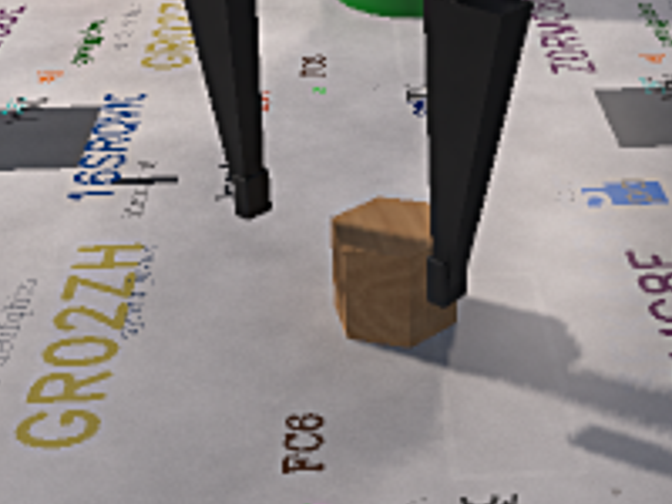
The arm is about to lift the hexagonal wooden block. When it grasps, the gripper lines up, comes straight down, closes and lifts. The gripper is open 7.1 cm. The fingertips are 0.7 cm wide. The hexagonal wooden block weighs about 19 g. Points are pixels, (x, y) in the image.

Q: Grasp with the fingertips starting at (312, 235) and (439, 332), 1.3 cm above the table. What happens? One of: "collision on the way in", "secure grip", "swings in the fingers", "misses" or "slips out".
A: secure grip
